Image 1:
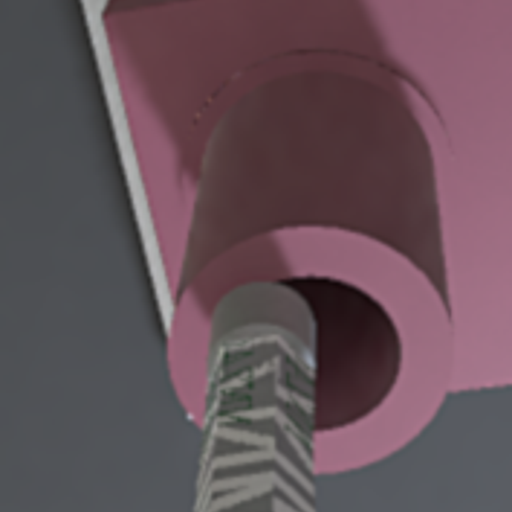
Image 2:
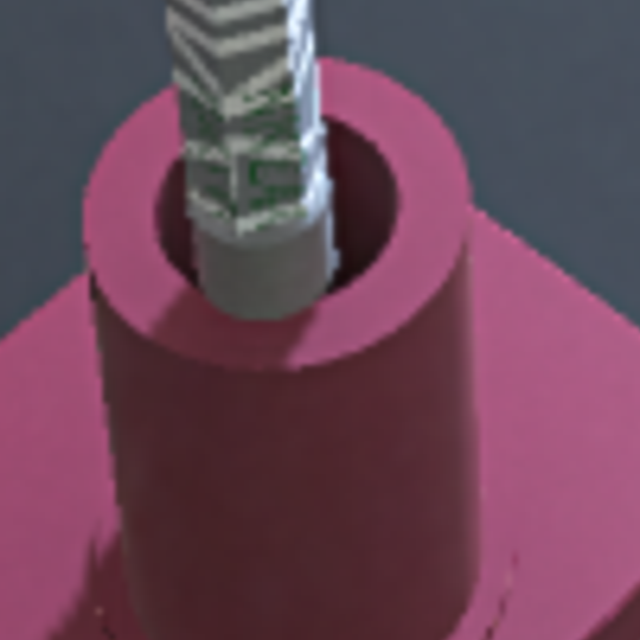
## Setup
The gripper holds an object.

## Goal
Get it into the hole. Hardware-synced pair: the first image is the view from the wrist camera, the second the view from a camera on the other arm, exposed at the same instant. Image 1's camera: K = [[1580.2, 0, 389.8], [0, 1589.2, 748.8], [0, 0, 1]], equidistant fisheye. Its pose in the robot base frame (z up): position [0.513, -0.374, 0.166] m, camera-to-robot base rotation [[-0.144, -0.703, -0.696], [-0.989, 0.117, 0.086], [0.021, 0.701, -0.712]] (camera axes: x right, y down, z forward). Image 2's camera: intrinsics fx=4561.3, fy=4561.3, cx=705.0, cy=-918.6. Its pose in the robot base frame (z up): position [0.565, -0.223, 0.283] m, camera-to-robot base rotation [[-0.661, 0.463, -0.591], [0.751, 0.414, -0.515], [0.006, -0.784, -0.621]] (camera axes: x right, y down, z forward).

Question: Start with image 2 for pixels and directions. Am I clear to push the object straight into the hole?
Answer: No. Move the object 5.2 mm to the far side. Then guide it straight in.
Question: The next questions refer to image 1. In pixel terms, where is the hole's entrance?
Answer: (310, 355)
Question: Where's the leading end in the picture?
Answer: (262, 321)
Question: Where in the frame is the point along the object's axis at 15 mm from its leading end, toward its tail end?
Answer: (258, 418)
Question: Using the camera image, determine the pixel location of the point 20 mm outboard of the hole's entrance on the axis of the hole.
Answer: (305, 493)
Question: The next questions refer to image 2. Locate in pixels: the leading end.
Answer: (267, 274)
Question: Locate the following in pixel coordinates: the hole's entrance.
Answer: (276, 207)
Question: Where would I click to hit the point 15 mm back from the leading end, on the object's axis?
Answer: (250, 114)
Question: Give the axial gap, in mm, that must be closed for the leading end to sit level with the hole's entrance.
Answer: 0.2 mm
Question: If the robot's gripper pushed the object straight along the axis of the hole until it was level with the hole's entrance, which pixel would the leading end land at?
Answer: (267, 276)
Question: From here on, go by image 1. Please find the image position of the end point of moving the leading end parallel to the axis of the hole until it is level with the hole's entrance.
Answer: (262, 320)
